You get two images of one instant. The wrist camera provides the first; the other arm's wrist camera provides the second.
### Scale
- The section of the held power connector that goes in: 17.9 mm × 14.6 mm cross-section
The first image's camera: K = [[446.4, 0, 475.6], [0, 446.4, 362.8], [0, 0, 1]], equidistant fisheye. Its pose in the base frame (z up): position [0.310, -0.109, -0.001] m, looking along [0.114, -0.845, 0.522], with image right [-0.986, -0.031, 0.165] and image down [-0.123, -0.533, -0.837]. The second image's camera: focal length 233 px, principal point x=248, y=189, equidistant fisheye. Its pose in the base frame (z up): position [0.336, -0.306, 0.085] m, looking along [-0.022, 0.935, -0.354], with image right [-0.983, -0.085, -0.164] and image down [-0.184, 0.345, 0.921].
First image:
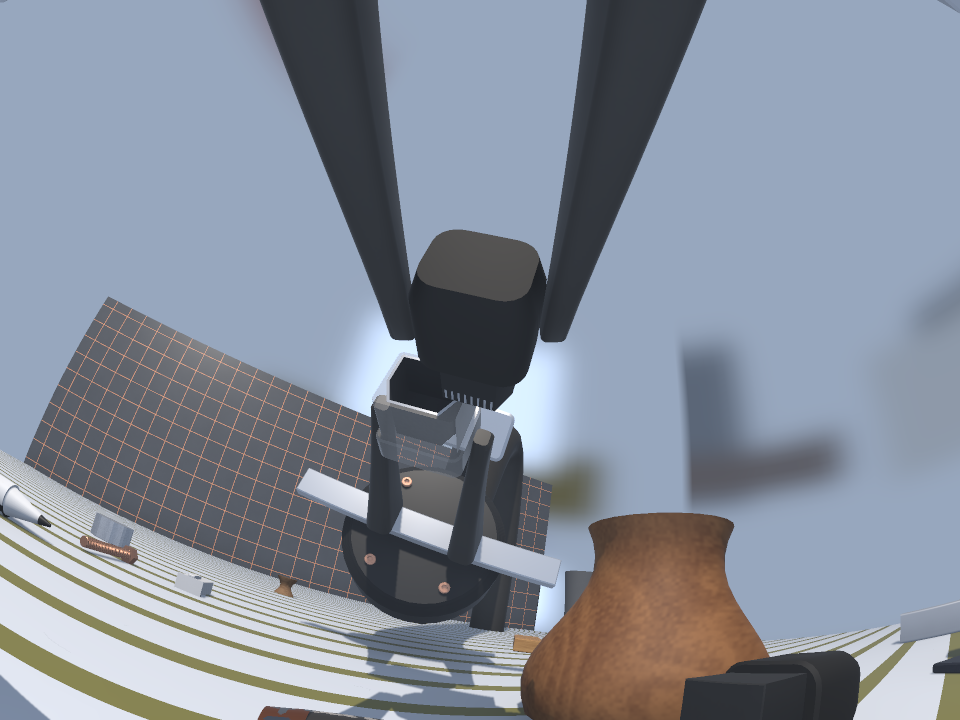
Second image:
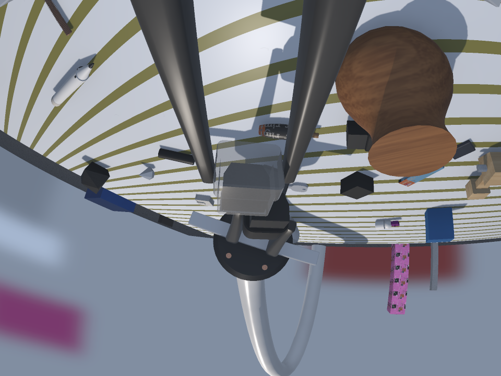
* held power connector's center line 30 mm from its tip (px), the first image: x=478, y=290
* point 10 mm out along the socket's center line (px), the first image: x=421, y=356

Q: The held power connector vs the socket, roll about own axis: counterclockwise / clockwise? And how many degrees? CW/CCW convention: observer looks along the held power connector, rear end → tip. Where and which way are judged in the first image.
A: counterclockwise, 1°
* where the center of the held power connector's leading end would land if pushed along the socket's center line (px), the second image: x=273, y=200
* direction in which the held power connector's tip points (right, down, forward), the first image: [0.00, 0.58, 0.82]
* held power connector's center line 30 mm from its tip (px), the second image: x=262, y=223
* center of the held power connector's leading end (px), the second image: x=270, y=206

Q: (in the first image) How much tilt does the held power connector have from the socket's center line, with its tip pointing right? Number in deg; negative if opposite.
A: 1

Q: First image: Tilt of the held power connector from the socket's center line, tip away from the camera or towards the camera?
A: away

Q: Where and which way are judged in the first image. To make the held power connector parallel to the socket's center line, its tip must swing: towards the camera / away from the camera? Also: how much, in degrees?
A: towards, 10°
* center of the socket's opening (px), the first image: x=424, y=384
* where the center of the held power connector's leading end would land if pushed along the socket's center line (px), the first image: x=477, y=394
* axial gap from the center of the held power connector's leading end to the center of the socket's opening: 0.6 cm
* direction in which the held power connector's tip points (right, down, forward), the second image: [0.07, -0.40, -0.91]
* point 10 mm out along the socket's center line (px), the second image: x=241, y=207
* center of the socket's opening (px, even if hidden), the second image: x=243, y=196
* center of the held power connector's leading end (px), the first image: x=477, y=379

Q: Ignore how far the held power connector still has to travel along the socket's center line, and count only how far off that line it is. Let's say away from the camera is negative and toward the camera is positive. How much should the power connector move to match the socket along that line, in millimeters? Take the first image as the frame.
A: -4 mm

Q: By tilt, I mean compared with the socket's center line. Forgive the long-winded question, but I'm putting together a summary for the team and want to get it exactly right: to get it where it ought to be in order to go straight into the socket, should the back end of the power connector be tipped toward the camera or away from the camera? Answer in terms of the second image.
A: Toward

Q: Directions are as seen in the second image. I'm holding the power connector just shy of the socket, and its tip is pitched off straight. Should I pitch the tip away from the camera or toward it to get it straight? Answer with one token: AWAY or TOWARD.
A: AWAY
